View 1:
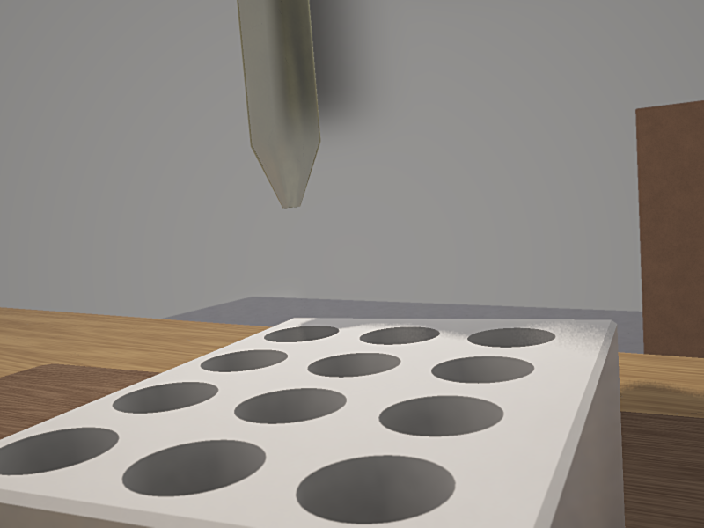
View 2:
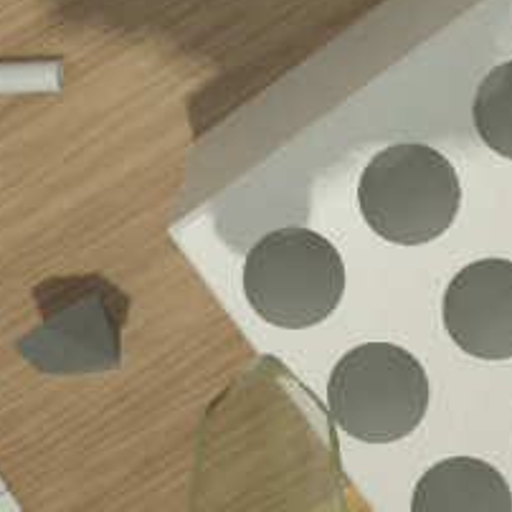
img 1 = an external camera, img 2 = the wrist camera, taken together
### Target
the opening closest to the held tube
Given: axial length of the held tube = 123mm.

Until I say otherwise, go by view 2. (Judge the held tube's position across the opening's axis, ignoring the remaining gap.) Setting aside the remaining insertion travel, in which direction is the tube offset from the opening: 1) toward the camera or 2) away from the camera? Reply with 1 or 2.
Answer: 1

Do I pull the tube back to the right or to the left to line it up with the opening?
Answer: right

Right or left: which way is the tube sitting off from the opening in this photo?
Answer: left

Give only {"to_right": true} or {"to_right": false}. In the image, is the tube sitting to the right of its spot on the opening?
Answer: {"to_right": false}
